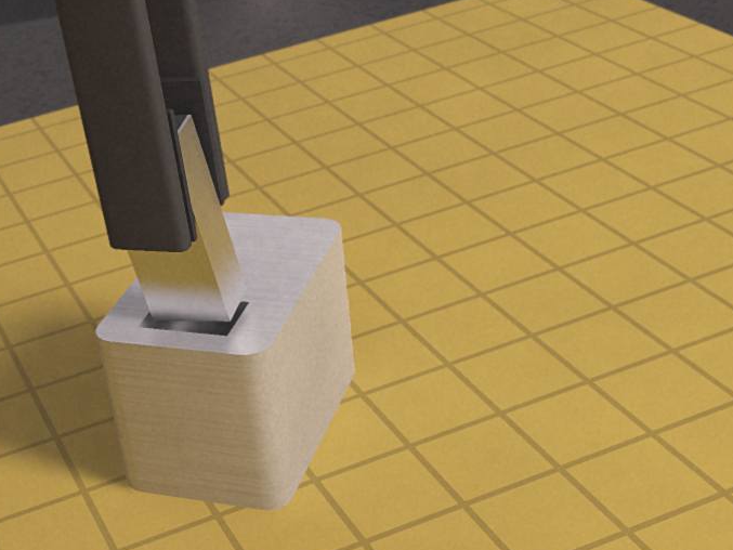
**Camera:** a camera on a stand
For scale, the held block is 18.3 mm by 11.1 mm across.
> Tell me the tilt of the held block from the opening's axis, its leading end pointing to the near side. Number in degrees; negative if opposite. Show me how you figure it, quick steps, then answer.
If it were straight, the held block would be seen about 59° from end-on
It's seen about 55° from end-on
Its back end leans 59 - 55 = 4° to the near side, so its leading end points to the far side
Answer: -4

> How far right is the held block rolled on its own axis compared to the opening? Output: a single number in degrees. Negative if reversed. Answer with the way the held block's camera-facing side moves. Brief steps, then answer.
Across its leading end, its midline runs from (164, 305) to (237, 306)
Matched to the opening, that would run from (164, 305) to (237, 306)
So it's rolled about 0°
Answer: 0

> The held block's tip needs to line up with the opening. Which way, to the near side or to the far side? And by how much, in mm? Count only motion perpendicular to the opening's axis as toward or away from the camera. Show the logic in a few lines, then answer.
Leading end at (200, 305), opening at (193, 314)
Gap along the axis ≈ 1.7 mm
Pushed straight in, it lands at (201, 312)
Its miss has a component of 1.1 px to the far side
Scale that way ≈ 2.38 px/mm
Offset = 1.1 / 2.38 = 0.5 mm
Answer: 0.5 mm to the near side

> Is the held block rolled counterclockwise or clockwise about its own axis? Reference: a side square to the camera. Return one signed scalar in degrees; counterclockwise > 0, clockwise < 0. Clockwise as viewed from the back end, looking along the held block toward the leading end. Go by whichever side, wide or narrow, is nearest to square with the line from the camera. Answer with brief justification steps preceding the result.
Across its leading end, its midline runs from (164, 305) to (237, 306)
Square to the camera, that would run from (162, 319) to (238, 292)
So it's rolled about 32° clockwise
Answer: -32

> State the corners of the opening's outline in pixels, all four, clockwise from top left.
(162, 294), (249, 302), (227, 336), (137, 327)

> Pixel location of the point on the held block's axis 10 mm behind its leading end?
(187, 269)

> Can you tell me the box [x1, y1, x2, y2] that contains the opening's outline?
[137, 294, 249, 336]

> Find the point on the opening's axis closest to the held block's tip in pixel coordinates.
(192, 308)

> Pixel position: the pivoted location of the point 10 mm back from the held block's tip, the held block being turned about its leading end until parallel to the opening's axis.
(194, 265)
